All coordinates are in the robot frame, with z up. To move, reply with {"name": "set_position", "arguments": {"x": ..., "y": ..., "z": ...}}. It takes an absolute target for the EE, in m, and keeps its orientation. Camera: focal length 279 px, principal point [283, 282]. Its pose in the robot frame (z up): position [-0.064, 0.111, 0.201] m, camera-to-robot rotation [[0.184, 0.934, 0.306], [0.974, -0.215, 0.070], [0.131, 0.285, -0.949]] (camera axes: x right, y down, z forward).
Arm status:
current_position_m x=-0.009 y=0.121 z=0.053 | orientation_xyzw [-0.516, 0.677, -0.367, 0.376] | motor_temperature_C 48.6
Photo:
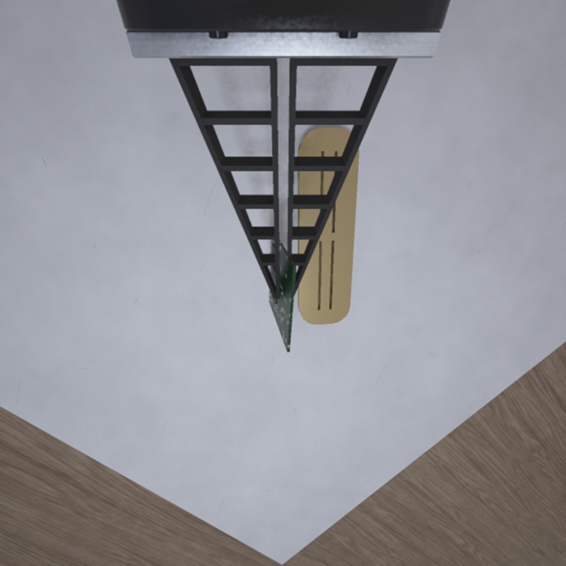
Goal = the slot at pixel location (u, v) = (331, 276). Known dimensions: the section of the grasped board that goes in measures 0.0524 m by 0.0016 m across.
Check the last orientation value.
[-0.516, 0.677, -0.367, 0.376]

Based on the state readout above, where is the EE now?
x=-0.009 y=0.121 z=0.053

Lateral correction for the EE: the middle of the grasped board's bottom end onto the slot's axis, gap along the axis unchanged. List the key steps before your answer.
Now at x=-0.009 y=0.121 z=0.053
Move by x=0.020 y=0.043 z=0.000
x: -0.009 + 0.020 = 0.011
y: 0.121 + 0.043 = 0.164
z: 0.053 + 0.000 = 0.053
So: {"name": "set_position", "arguments": {"x": 0.011, "y": 0.164, "z": 0.053}}
